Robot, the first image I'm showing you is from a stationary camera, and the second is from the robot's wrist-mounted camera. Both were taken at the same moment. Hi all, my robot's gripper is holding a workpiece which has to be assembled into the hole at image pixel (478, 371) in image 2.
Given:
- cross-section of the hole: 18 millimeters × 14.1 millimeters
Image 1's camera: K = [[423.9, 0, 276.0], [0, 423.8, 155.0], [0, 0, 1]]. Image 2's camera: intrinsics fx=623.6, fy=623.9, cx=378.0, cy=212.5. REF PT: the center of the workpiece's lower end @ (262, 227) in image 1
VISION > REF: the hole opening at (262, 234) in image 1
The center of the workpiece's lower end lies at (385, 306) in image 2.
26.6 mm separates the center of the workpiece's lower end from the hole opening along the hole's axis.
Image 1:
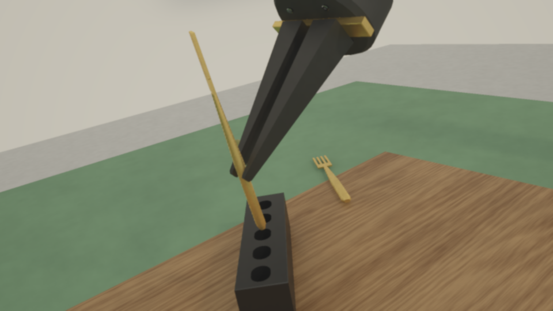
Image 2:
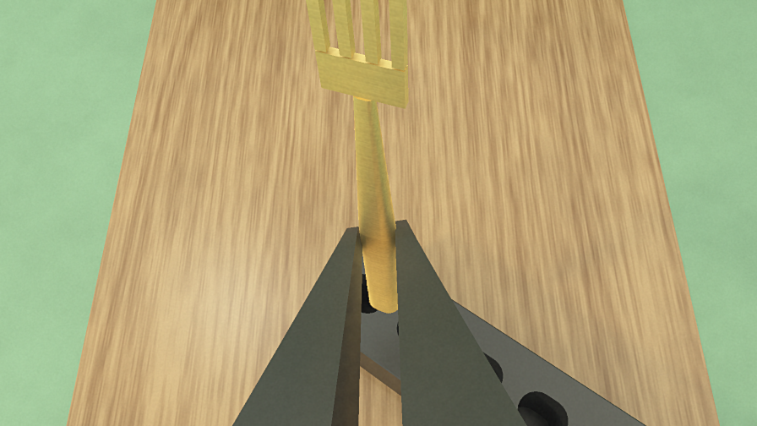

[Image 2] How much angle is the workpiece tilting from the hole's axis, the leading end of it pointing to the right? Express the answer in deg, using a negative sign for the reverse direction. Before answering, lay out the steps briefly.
Leading end at (385, 306)
50 mm back along its center line: (377, 230)
If it were straight, that would be at (373, 250)
The difference has a component of 3.6 px to the right
At about 3.65 px/mm, that's 3.6 / 3.65 = 1.0 mm
Its rear end leans asin(1.0 / 50) = 1° that way, so its leading end points to the left
Answer: -1
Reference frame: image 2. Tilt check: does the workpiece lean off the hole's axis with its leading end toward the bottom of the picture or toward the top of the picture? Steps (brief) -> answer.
Leading end at (385, 306)
50 mm back along its center line: (377, 230)
If it were straight, that would be at (373, 250)
The difference has a component of 20.9 px toward the top of the picture
At about 3.35 px/mm, that's 20.9 / 3.35 = 6.2 mm
Its rear end leans asin(6.2 / 50) = 7° that way, so its leading end points toward the bottom of the picture
Answer: Down
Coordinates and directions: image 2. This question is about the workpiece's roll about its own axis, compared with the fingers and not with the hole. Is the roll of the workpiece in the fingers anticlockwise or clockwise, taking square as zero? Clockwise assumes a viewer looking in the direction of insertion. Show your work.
Across its leading end, its midline runs from (376, 304) to (393, 309)
Square in the fingers, that would run from (376, 307) to (394, 305)
So it's rolled about 26° clockwise
Answer: Clockwise
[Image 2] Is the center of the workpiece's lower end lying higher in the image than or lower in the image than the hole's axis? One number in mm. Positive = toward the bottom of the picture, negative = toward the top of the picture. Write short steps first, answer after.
Leading end at (385, 306), hole at (478, 371)
Gap along the axis ≈ 26.6 mm
Pushed straight in, it lands at (389, 328)
Its miss has a component of 45.0 px toward the top of the picture
Scale that way ≈ 2.66 px/mm
Offset = 45.0 / 2.66 = 16.9 mm
Answer: -16.9
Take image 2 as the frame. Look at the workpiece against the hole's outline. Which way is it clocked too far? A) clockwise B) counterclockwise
B
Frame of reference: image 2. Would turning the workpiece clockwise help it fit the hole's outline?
Yes.
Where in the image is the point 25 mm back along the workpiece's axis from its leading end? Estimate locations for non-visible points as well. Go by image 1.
(251, 198)
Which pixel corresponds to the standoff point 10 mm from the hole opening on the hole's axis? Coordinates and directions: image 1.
(260, 223)
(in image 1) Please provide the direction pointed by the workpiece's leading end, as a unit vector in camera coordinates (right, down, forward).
[0.28, 0.88, 0.39]
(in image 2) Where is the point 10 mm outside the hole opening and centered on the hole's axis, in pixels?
(481, 365)
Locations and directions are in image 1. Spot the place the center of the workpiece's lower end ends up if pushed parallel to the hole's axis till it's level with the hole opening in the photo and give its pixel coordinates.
(268, 258)
